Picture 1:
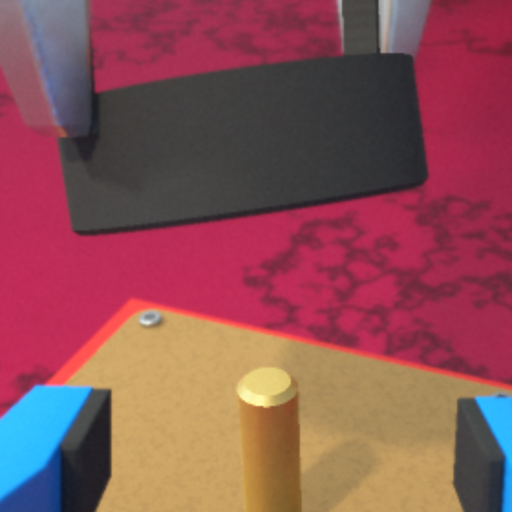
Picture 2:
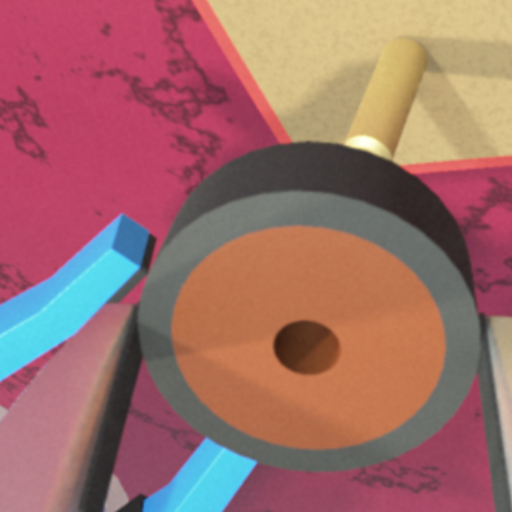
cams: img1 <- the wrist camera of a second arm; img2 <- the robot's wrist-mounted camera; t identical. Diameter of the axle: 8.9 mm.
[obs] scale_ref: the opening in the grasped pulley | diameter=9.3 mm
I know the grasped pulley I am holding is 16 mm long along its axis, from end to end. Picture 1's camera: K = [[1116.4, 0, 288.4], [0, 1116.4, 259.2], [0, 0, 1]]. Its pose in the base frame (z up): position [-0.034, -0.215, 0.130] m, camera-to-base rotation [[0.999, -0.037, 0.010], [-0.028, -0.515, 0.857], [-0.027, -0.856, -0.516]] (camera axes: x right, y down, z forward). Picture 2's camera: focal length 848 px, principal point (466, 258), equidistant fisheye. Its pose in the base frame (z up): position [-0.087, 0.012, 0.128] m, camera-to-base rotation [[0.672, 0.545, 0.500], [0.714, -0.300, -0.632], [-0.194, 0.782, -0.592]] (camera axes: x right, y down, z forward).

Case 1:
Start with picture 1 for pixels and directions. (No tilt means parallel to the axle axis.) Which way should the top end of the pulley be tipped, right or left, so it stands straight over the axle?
It should be tipped right.

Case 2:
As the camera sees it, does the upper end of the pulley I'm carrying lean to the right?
No

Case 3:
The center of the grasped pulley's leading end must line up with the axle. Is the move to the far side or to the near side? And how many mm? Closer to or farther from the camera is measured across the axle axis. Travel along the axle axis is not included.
1.1 mm to the near side

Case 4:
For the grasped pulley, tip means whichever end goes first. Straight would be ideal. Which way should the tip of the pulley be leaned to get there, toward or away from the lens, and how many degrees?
Away from the lens, 26°

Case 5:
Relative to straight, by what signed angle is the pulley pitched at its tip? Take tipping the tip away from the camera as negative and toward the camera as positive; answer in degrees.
+26°
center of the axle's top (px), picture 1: (267, 381)
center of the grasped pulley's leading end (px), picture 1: (251, 208)
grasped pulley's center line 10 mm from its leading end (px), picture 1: (240, 133)
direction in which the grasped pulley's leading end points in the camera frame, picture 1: [0.14, 0.99, 0.09]
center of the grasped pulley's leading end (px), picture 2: (316, 283)
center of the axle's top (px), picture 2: (365, 159)
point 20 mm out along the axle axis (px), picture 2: (331, 250)
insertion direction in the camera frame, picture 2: [0.19, -0.78, 0.59]
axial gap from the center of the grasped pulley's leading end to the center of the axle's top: 27.6 mm
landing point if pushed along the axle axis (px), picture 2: (365, 153)
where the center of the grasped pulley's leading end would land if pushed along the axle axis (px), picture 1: (260, 376)

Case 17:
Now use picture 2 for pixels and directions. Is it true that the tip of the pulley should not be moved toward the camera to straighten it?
No

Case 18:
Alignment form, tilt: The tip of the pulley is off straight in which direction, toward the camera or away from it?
The tip is off straight by 26° away from the camera.
